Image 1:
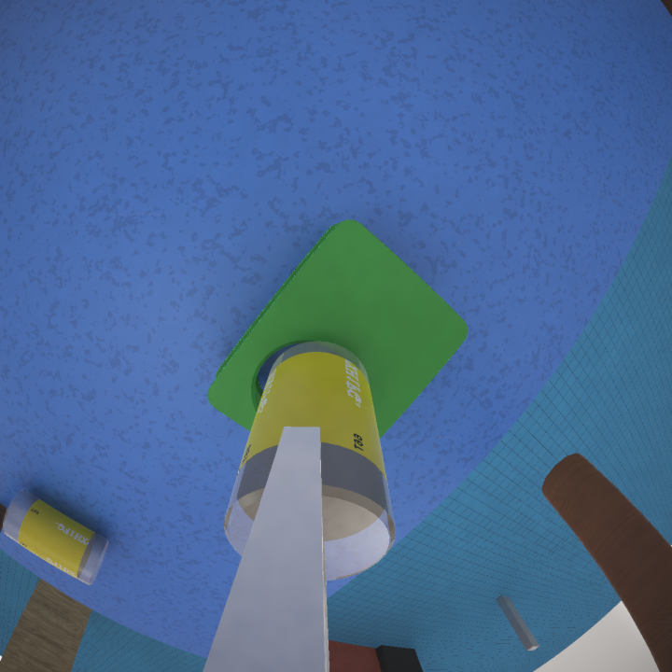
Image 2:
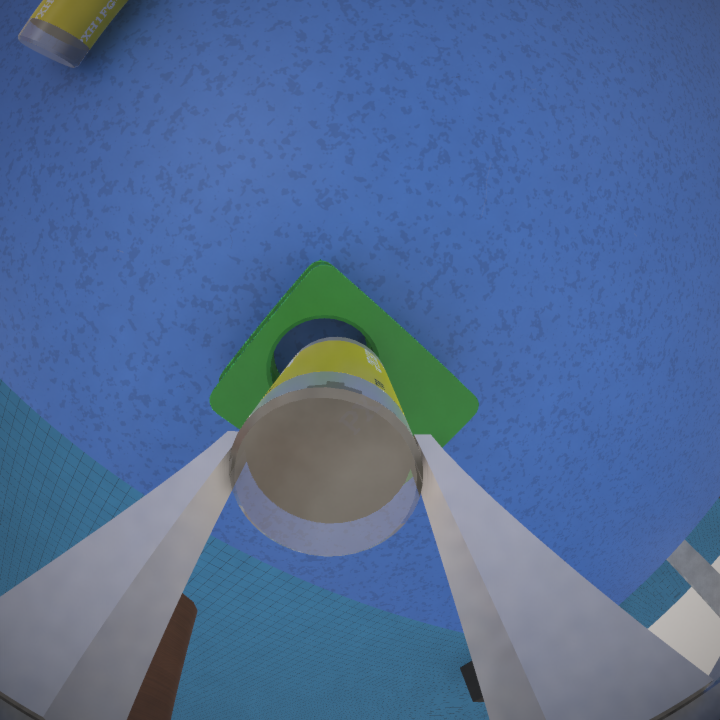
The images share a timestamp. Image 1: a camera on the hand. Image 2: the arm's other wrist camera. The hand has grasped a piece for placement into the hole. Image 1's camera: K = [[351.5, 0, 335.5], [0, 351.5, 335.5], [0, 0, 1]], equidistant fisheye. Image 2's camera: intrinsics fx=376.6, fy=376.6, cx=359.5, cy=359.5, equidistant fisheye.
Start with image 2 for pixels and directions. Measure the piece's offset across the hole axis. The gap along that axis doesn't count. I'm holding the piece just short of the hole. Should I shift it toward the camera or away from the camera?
I should shift it toward the camera.
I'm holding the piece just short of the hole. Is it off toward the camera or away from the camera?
It's off away from the camera.
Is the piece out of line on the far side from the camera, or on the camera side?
On the far side from the camera, 8 mm.
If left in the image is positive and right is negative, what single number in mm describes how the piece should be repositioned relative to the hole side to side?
+4 mm
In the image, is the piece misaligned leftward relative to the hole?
No
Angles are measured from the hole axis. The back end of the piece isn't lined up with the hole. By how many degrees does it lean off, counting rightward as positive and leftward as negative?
-5.6°
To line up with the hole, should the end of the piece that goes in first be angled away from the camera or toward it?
toward
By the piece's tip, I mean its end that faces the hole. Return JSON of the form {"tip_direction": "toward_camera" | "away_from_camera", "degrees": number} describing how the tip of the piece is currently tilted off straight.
{"tip_direction": "away_from_camera", "degrees": 9.4}
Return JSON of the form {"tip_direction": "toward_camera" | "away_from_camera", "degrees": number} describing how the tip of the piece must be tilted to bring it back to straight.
{"tip_direction": "toward_camera", "degrees": 9.4}
